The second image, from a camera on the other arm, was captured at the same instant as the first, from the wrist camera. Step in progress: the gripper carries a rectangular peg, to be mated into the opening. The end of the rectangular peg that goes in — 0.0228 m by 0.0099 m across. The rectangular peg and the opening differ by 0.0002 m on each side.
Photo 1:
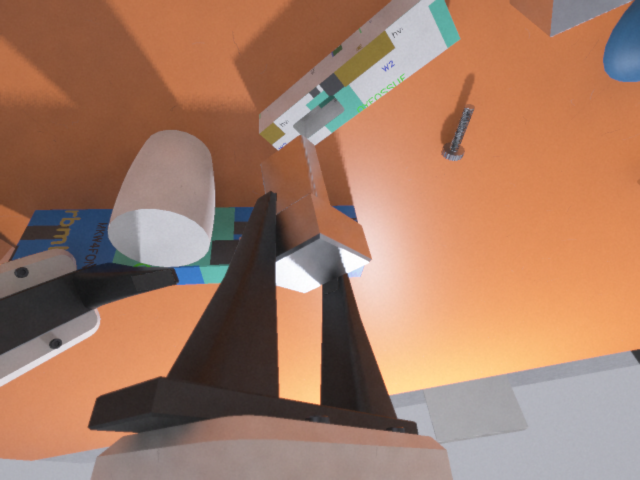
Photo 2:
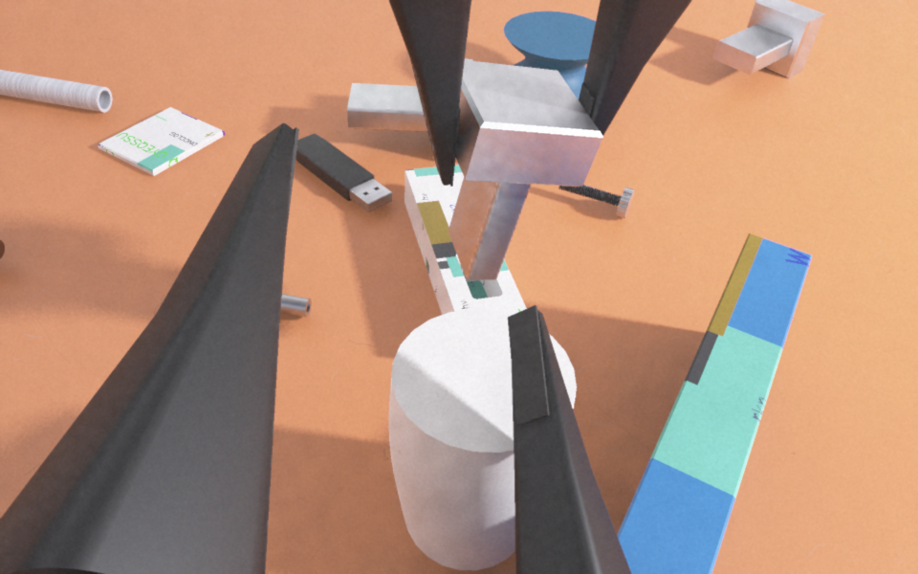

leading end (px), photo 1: (287, 155)
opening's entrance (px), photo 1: (318, 118)
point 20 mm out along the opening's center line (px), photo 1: (323, 145)
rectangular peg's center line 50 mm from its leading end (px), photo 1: (309, 263)
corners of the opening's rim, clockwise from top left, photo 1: (291, 126), (332, 93), (345, 110), (305, 140)
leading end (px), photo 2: (472, 253)
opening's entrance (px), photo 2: (478, 273)
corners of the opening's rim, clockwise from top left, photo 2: (455, 252), (484, 249), (504, 295), (473, 299)
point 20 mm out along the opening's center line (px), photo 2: (483, 225)
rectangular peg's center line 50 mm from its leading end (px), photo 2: (521, 102)
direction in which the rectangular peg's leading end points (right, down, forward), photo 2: [-0.24, 0.73, 0.64]
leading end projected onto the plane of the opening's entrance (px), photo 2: (467, 305)
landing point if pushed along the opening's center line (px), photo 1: (284, 125)
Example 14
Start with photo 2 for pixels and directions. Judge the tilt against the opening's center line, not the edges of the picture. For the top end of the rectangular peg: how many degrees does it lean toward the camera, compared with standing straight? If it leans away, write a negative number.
-2°
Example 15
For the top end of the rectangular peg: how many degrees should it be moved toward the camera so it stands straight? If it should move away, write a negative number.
+2°
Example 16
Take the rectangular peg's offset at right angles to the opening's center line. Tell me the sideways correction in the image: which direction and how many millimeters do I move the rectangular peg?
Right, 2.7 mm
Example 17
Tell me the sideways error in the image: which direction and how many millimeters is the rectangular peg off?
Left, 2.7 mm
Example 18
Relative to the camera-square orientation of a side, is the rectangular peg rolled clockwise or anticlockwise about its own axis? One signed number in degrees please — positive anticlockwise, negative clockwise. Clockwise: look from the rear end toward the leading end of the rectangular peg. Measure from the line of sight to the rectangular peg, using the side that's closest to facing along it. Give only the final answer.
27
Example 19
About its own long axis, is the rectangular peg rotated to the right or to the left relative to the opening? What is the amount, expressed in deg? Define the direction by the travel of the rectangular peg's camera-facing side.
0°
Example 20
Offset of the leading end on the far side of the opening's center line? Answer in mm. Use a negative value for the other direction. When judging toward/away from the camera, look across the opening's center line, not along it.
-15.2
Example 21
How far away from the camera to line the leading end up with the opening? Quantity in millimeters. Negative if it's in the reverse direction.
15.2
